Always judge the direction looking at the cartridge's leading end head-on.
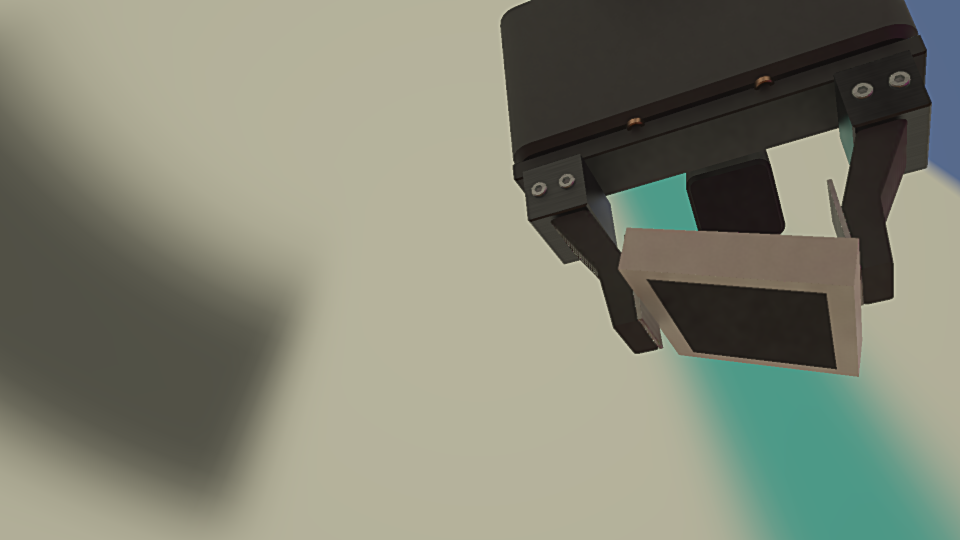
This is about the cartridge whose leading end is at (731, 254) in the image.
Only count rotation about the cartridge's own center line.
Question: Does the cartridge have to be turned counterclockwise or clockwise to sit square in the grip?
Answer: counterclockwise
